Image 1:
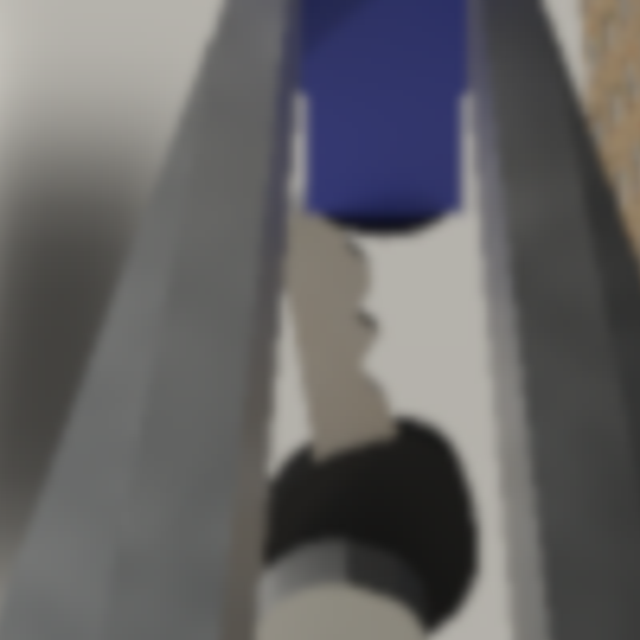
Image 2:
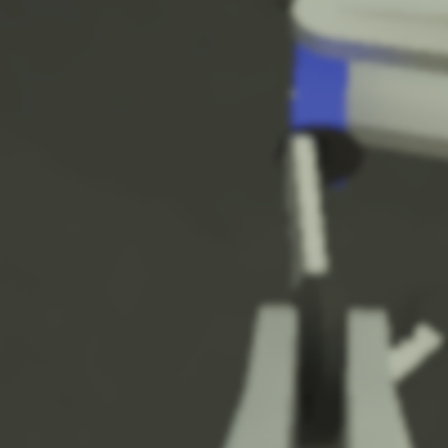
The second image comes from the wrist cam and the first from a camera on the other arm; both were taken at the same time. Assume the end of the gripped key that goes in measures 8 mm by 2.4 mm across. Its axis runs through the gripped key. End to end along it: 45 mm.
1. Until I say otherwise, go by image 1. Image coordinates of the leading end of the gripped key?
x=313, y=190

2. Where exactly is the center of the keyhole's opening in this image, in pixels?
x=384, y=184

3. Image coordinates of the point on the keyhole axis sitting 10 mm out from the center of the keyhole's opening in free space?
x=384, y=281

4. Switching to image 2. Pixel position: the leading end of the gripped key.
x=295, y=139

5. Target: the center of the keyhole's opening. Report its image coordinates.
x=319, y=155

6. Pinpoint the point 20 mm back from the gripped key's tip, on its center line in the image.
x=306, y=256

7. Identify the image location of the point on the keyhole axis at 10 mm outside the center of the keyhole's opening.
x=318, y=203

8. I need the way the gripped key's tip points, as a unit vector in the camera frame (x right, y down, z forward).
[-0.09, -0.77, 0.63]

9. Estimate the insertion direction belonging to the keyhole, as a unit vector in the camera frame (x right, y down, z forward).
[0.03, -0.66, 0.75]

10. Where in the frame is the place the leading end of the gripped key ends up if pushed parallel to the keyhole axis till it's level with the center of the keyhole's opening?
x=296, y=124

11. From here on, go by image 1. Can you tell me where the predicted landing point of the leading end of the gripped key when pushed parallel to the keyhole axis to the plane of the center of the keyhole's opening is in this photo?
x=312, y=159

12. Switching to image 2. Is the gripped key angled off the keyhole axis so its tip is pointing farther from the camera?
no

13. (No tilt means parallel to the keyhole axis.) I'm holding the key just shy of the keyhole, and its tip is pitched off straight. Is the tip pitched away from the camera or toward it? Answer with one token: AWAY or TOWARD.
TOWARD

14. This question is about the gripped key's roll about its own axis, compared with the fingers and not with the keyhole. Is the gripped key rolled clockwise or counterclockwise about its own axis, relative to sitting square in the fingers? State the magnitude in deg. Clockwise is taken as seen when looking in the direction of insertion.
13° clockwise

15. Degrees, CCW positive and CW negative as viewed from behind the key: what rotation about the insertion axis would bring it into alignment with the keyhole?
12°

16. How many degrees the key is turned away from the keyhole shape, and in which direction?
12° clockwise

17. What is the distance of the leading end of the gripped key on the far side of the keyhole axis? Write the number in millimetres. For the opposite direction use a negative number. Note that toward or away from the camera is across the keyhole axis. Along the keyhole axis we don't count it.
-6.5

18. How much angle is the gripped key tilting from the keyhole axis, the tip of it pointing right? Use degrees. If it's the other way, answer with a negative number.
-7

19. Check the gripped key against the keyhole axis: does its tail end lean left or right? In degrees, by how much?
7° right
